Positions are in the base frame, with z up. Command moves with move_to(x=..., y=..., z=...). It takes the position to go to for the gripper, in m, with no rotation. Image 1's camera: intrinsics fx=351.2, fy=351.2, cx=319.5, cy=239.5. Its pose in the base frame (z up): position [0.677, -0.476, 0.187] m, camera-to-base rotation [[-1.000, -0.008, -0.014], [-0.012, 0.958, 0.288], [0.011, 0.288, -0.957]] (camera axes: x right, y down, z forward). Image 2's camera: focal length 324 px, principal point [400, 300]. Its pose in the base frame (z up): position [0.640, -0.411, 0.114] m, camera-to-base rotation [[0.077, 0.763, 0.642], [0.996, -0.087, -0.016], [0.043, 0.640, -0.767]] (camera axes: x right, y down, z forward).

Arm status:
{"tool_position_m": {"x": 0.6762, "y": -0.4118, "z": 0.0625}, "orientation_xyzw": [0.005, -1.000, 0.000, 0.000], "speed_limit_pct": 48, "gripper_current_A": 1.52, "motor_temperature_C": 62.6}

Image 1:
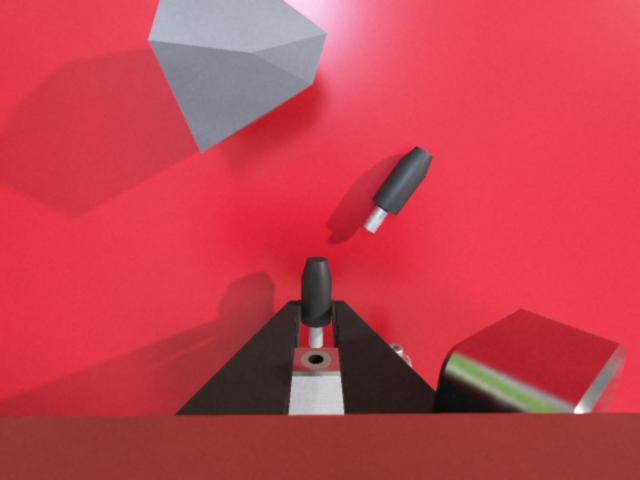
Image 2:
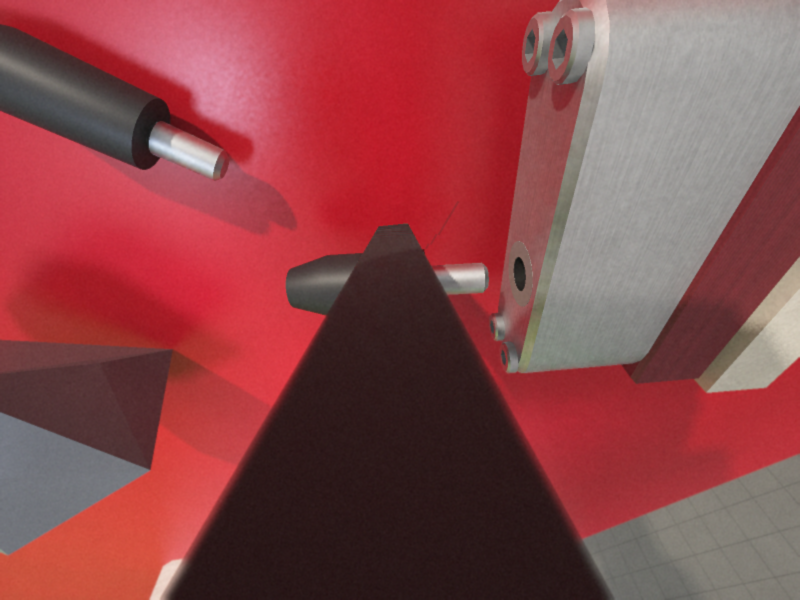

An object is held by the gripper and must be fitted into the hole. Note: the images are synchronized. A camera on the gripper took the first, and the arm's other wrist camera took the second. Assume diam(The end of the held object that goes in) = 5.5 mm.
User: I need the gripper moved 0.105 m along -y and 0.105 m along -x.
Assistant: move_to(x=0.5712, y=-0.5168, z=0.0625)
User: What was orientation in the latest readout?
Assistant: [0.005, -1.000, 0.000, 0.000]
